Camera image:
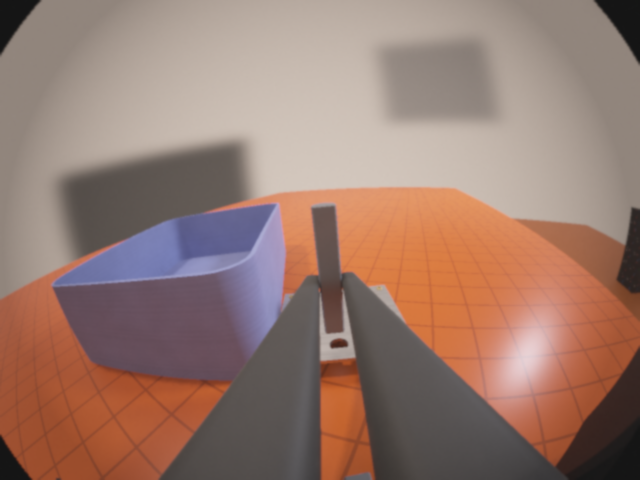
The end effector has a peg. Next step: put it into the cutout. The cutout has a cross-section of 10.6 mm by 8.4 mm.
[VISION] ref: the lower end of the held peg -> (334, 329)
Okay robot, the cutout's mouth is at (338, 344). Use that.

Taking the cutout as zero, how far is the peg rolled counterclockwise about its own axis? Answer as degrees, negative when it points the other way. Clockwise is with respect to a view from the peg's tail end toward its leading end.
-1
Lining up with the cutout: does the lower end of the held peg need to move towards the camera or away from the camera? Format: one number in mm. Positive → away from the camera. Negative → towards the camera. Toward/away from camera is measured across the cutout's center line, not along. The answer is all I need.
3.5
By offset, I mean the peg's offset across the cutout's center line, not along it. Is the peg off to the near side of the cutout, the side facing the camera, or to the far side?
near
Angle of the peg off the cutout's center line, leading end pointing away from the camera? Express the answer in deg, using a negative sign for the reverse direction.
2
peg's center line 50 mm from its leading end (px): (326, 234)
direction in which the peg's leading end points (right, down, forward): [0.10, 0.93, 0.35]
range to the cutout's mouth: 12.9 cm
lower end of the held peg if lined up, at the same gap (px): (337, 325)
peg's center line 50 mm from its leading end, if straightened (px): (327, 233)
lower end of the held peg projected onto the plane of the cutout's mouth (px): (336, 348)
